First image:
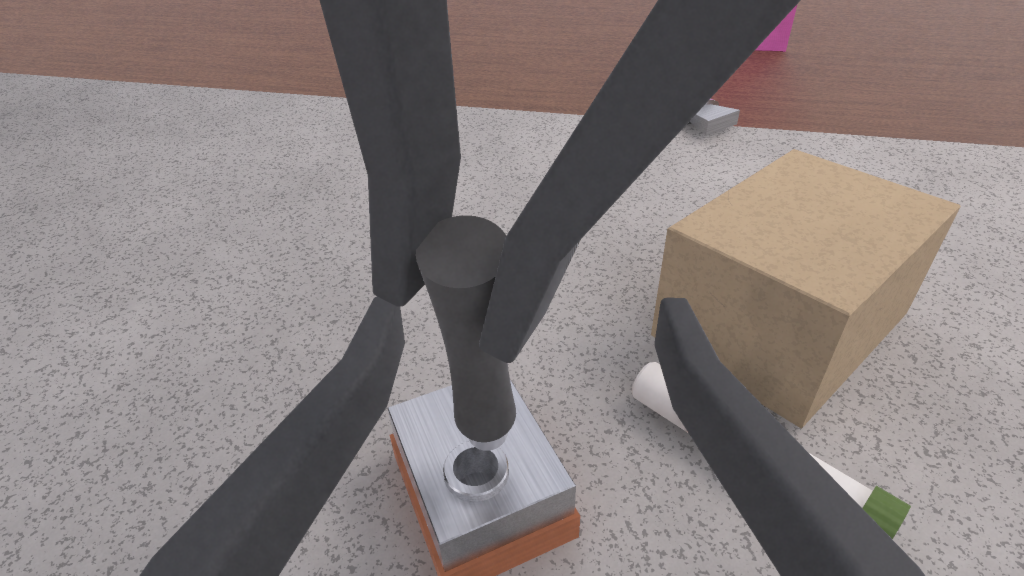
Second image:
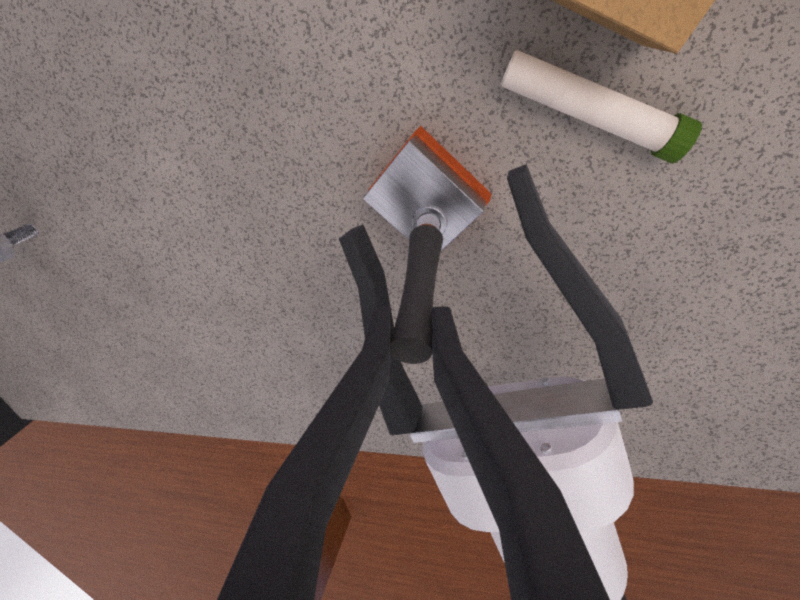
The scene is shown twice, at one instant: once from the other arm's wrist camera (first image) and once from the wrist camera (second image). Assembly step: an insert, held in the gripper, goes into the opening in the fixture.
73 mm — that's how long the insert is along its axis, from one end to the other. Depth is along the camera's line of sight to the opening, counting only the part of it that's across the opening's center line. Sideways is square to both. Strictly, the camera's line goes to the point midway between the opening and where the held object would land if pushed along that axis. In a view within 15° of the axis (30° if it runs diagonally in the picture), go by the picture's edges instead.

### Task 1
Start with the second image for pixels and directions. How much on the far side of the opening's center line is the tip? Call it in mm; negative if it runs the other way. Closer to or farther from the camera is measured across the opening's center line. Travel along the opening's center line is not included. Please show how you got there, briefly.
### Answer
The second image: tip at (428, 223), opening at (428, 224)
The first image: tip at (487, 431), opening at (475, 465)
Let g be the gap along the axis, d the offset away from the second image's camera, and s the offset to the right in the second image
s ≈ -0.4 mm
In the second image it looks -0.4 mm out along the axis: 0.43 g + 0.9 d = -0.4
In the first image it looks 8.0 mm out along the axis: 0.57 g - 0.43 d - 0.7 s = 8.0
Solving: g = 9.7 mm, d = -5.1 mm
Answer: -5.1
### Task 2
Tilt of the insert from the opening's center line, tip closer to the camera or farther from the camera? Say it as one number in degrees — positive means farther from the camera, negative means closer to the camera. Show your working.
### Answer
Tip at (428, 223)
50 mm back along its center line: (417, 302)
If it were straight, that would be at (400, 276)
The difference has a component of 17.7 px farther from the camera
At about 2.21 px/mm, that's 17.7 / 2.21 = 8.0 mm
Its rear end leans asin(8.0 / 50) = 9° that way, so its tip points closer to the camera
Answer: -9
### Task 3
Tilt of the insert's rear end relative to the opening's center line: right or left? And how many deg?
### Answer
12° right
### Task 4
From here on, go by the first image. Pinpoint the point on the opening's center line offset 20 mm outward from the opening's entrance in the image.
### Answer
(470, 416)
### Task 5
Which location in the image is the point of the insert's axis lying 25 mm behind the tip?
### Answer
(481, 387)
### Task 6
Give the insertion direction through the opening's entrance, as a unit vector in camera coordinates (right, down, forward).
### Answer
[0.03, 0.78, 0.63]
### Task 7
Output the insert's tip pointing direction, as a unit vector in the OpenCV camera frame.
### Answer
[0.02, 0.59, 0.81]
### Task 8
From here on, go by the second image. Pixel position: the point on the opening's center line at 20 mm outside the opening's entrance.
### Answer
(419, 241)
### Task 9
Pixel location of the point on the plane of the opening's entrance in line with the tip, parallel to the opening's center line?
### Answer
(432, 215)
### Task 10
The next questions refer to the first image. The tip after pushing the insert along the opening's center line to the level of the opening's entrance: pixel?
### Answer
(489, 454)
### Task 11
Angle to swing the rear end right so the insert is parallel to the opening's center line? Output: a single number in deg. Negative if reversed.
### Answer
+1
